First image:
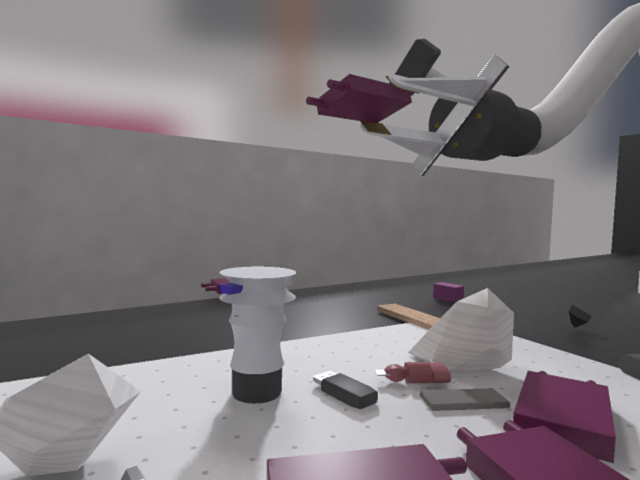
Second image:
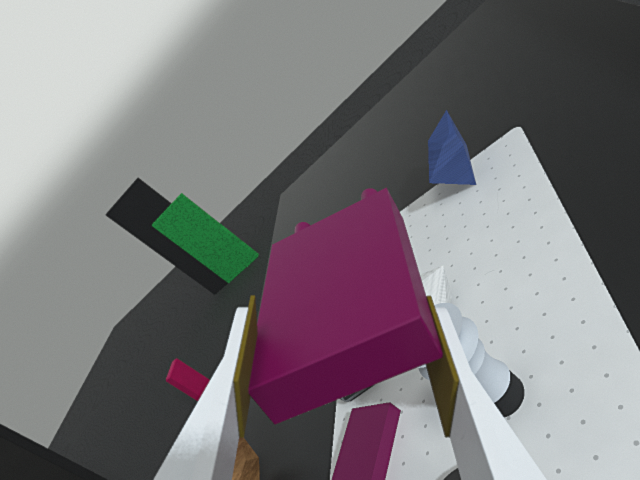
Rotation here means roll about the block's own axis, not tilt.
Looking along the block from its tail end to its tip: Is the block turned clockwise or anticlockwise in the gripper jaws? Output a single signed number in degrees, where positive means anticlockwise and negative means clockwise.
29.3

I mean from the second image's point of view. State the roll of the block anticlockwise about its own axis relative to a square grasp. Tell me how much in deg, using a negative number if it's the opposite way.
29.3

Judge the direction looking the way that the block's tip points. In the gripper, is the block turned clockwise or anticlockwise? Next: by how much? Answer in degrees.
Anticlockwise, 29.3 deg
